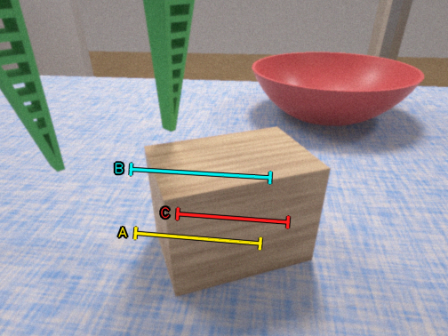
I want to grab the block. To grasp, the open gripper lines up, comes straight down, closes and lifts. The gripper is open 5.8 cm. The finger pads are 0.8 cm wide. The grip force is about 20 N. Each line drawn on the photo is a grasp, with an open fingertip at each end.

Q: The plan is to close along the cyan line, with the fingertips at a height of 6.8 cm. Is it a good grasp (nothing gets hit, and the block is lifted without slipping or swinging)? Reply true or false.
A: false
